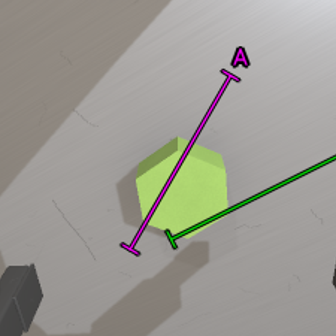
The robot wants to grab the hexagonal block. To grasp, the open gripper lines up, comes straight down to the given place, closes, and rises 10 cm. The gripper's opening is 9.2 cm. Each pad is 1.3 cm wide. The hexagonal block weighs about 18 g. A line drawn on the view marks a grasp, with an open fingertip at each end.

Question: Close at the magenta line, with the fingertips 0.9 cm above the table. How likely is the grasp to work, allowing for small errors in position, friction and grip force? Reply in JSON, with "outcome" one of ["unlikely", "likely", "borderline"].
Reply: {"outcome": "likely"}
